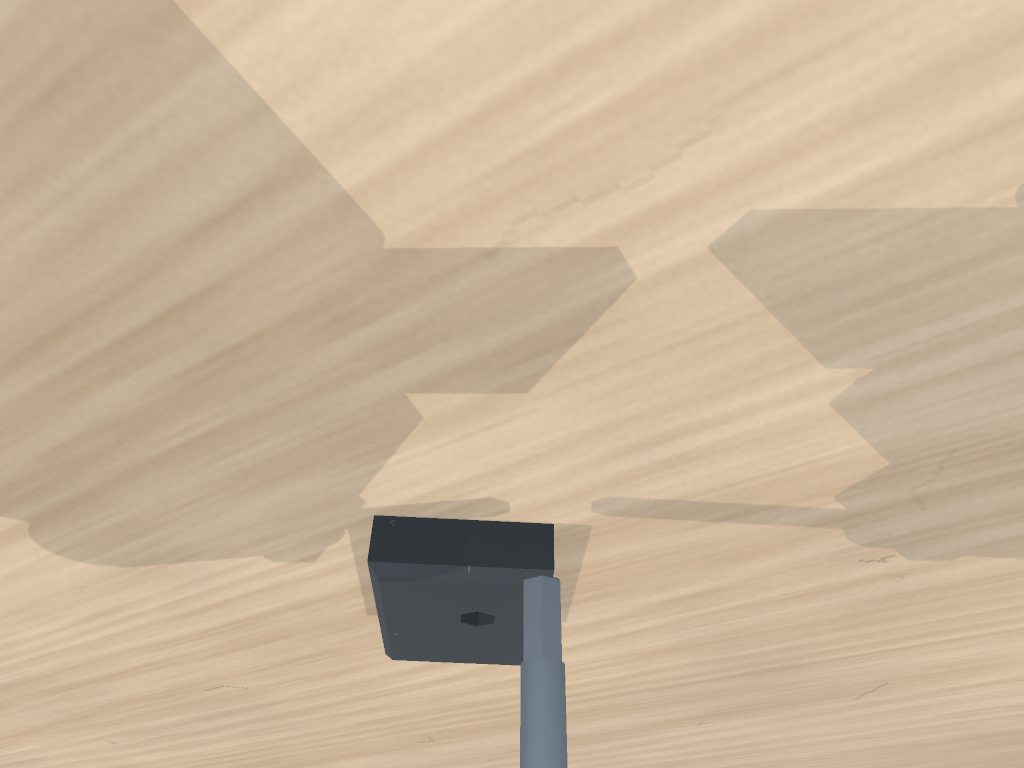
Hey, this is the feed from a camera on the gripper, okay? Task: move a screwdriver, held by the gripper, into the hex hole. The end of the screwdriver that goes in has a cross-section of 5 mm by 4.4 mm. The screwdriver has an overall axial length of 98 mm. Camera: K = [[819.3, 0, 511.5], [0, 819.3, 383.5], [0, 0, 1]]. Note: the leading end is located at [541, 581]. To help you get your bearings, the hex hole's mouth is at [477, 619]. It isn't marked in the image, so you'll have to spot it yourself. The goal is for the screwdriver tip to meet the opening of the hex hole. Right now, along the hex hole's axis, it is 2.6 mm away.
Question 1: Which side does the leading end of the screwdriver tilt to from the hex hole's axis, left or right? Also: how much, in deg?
0.7 degrees left
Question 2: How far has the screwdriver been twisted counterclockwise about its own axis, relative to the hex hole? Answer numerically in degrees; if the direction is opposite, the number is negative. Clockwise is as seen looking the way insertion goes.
4.9
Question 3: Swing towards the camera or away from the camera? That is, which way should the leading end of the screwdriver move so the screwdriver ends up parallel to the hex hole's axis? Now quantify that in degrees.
1.1 degrees away
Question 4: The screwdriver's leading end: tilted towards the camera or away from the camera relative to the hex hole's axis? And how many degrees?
1.1 degrees towards
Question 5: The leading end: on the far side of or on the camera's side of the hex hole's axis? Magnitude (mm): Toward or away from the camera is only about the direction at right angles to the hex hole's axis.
18.8 mm to the camera's side
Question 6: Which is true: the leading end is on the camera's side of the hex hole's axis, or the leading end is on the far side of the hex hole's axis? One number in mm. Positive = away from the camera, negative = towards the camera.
-18.8
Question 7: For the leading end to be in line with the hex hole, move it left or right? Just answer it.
Left
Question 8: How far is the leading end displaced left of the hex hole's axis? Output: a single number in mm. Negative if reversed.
-8.2
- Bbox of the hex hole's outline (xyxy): [460, 611, 494, 626]
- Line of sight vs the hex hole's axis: 68.3 degrees
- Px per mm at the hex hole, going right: 7.1
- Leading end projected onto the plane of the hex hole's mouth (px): [541, 562]
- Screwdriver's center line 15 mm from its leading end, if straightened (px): [541, 709]
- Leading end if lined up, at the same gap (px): [476, 636]
